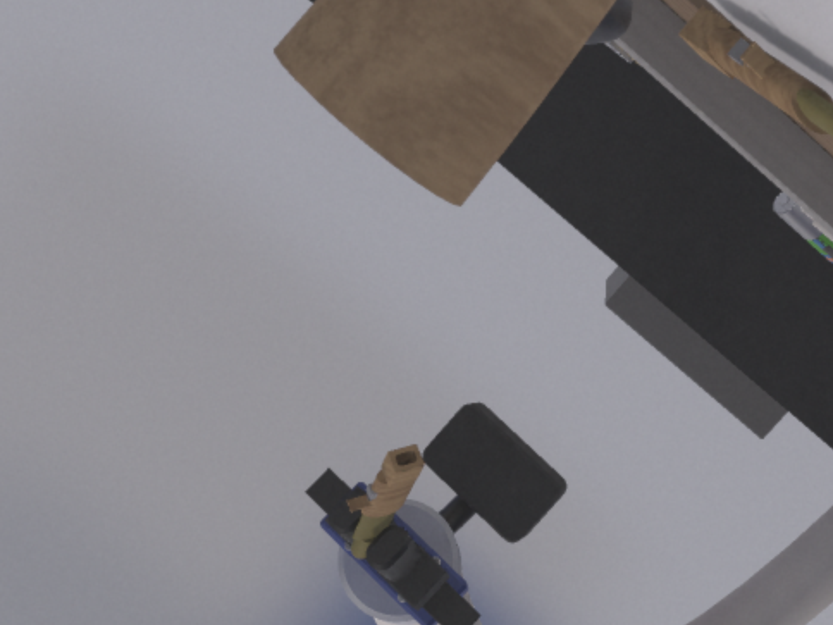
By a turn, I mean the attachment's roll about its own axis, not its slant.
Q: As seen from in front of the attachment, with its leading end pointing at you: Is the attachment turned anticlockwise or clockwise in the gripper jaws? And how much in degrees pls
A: clockwise, 26 degrees
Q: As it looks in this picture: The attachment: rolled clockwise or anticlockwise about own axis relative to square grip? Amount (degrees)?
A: clockwise, 26 degrees
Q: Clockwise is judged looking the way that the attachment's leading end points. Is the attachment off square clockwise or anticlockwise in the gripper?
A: anticlockwise
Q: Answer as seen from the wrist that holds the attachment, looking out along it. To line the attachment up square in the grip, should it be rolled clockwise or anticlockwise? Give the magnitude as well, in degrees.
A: clockwise, 26 degrees
